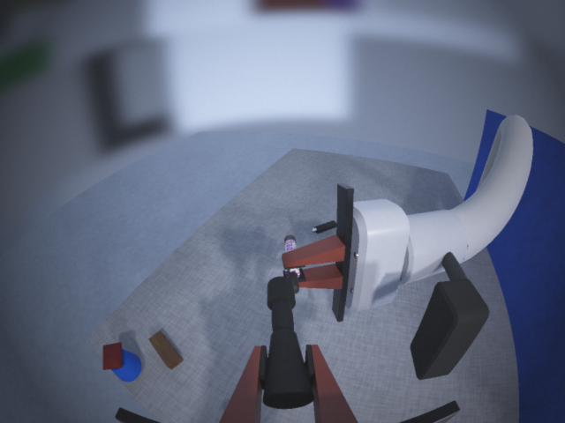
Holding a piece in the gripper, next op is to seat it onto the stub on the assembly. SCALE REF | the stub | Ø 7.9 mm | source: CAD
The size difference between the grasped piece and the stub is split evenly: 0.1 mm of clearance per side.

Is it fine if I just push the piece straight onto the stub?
No. Swing the piece's rear end 3° left, pivoting on its leading end. Shift the piece 9.3 mm right and 5.6 mm away from the camera. Then guide it straight on.
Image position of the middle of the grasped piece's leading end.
(280, 286)
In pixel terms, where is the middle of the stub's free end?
(293, 291)
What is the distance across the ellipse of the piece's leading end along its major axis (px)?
26 px
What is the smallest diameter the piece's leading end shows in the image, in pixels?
20 px
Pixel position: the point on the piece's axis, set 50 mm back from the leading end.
(284, 344)
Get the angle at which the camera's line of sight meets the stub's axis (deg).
40°
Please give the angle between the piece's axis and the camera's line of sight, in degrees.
38°
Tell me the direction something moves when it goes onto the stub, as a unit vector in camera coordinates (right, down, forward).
[0.00, -0.32, 0.95]
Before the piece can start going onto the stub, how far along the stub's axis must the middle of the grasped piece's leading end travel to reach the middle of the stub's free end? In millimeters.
0.5 mm
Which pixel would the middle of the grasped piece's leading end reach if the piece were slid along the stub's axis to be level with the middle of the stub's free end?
(280, 285)
